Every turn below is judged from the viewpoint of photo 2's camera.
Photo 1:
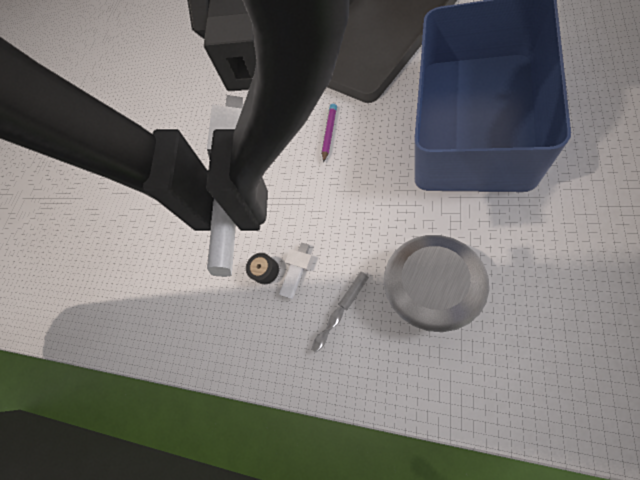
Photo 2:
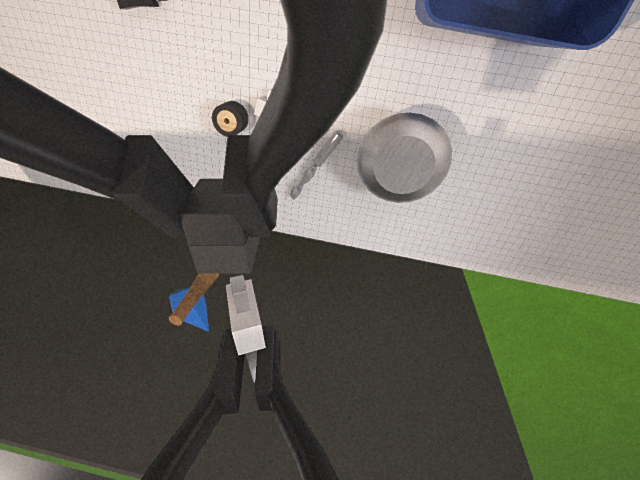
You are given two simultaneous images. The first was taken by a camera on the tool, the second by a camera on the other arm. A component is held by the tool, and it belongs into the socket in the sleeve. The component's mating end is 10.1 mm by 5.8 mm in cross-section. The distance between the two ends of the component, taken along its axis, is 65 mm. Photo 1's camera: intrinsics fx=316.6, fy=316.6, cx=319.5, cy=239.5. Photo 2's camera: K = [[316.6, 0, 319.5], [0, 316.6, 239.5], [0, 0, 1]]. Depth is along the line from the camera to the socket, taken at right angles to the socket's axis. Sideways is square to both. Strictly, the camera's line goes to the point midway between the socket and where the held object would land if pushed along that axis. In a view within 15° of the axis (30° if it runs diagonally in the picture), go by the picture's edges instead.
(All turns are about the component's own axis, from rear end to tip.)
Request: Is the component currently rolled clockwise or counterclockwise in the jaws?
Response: Counterclockwise
